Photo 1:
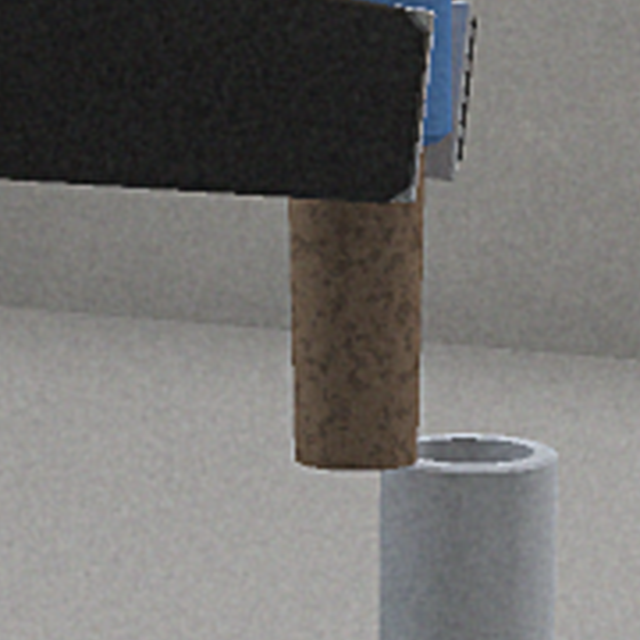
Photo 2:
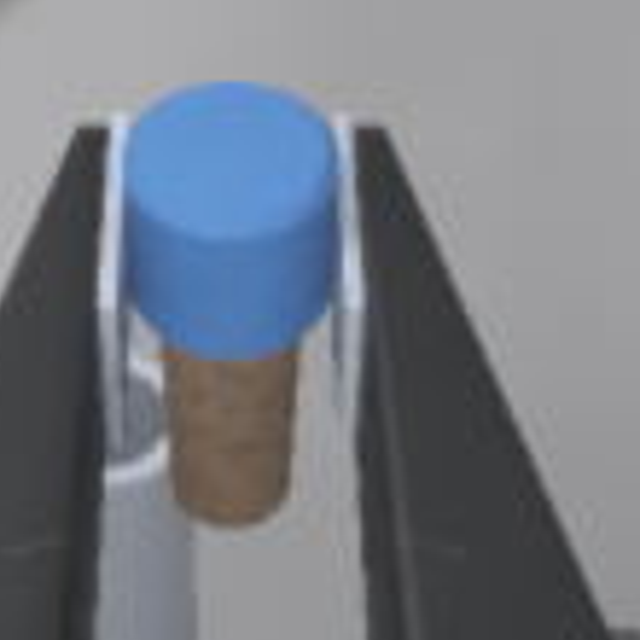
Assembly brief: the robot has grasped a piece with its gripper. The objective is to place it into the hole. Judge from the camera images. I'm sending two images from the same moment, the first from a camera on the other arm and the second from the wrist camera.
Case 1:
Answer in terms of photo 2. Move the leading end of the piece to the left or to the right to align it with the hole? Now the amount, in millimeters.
12 mm left
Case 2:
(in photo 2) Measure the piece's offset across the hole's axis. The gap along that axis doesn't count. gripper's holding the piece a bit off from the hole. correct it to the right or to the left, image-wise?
to the left
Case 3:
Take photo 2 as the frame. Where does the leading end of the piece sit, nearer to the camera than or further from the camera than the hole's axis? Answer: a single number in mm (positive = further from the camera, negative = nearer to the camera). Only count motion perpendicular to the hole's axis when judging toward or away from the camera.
-9
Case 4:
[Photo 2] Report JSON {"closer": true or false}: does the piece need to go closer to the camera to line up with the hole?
{"closer": false}
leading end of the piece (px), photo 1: (356, 459)
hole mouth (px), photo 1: (469, 450)
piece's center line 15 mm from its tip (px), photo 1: (356, 296)
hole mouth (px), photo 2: (103, 416)
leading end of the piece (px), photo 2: (230, 479)
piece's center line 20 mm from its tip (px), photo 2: (230, 352)
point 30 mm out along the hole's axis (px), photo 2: (87, 213)
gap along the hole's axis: 1 mm
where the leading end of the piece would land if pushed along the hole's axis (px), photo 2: (230, 486)
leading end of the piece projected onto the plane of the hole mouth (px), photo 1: (356, 471)
